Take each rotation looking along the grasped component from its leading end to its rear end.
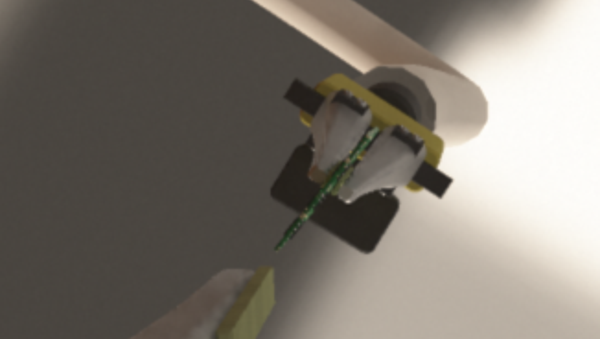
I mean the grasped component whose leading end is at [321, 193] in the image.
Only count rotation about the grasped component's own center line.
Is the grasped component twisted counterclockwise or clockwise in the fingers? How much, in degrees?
Clockwise, 6°
